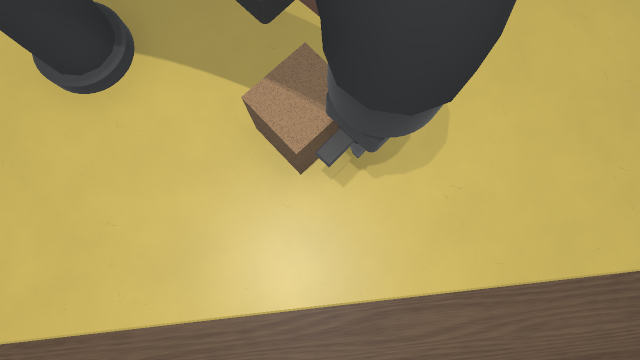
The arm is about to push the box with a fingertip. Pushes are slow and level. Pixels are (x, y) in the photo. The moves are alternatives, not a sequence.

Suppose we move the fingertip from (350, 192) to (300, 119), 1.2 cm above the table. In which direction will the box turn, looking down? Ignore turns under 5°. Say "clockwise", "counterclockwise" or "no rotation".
no rotation

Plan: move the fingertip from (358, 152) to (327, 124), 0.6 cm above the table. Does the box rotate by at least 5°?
Yes.

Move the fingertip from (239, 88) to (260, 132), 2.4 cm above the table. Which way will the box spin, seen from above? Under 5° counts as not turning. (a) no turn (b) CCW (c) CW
b

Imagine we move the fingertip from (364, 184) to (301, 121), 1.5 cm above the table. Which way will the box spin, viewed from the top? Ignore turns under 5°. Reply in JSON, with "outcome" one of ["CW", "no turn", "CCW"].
{"outcome": "no turn"}

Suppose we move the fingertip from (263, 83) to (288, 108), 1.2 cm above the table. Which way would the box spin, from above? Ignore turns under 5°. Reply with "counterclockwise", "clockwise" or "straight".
straight

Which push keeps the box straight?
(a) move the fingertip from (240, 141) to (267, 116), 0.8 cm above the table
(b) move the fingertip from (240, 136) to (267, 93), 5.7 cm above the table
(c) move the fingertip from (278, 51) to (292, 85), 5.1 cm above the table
(c)

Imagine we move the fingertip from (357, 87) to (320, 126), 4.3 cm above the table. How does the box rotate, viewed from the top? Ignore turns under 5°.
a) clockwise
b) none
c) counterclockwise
a

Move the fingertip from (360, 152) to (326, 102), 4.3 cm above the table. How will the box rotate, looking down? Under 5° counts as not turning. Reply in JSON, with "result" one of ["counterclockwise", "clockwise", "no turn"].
{"result": "counterclockwise"}

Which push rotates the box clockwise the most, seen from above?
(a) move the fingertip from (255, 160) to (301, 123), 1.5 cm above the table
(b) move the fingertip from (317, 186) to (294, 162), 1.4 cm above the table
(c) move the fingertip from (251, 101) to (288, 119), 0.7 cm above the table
(b)

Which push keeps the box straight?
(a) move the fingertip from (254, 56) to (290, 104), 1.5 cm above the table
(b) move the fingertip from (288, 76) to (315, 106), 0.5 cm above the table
(a)
